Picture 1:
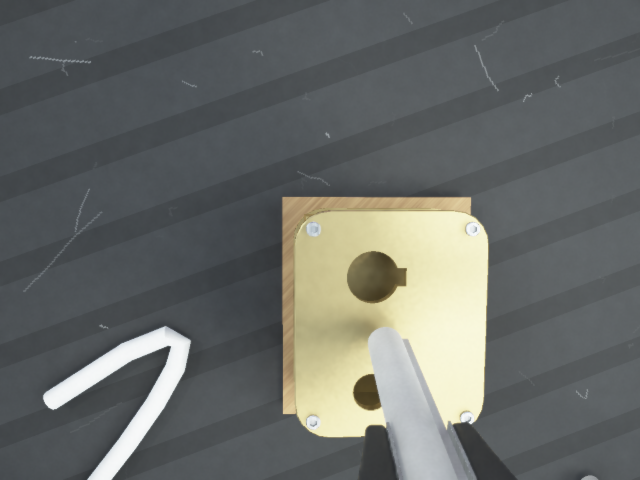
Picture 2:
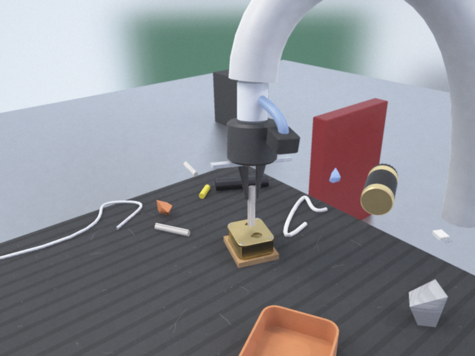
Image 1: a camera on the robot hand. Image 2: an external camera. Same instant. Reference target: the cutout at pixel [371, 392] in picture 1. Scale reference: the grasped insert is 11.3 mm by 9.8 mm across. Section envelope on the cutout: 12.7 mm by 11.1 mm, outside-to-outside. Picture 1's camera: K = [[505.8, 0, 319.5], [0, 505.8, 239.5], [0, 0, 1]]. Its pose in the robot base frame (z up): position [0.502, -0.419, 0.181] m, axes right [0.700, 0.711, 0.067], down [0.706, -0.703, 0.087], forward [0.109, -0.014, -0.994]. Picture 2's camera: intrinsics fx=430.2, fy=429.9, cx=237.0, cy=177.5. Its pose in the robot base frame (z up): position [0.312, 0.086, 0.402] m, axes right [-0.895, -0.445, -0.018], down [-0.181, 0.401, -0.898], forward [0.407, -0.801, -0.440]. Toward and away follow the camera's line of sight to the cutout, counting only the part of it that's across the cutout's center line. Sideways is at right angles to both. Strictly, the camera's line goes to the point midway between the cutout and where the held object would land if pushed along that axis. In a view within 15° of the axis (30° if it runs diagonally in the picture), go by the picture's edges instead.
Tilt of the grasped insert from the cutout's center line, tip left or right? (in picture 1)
Right
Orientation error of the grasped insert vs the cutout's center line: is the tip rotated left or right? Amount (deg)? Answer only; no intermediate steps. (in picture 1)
Right, 7 deg
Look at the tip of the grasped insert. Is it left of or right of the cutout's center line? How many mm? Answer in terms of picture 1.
Right, 10.1 mm
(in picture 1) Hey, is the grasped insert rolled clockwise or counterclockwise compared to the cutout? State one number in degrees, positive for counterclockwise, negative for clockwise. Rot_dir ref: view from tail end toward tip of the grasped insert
2
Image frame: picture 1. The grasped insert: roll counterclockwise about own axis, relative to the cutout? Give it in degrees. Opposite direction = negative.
2
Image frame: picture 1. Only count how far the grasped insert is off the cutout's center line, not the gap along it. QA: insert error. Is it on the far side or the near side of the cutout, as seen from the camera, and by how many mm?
Near side, 14.4 mm
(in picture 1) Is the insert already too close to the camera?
Yes
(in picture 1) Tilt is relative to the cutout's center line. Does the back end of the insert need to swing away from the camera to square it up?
No
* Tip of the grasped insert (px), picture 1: (385, 343)
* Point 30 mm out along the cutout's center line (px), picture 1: (392, 440)
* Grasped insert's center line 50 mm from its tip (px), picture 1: (419, 456)
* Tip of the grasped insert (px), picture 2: (251, 225)
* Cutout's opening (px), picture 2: (249, 223)
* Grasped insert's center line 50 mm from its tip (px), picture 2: (252, 194)
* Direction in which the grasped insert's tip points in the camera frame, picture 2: [0.00, 0.95, 0.31]
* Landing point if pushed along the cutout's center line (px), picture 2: (251, 229)
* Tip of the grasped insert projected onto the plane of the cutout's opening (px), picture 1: (379, 335)
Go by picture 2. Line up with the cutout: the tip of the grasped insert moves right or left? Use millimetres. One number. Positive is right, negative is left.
-4.0
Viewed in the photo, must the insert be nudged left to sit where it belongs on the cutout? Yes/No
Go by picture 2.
Yes
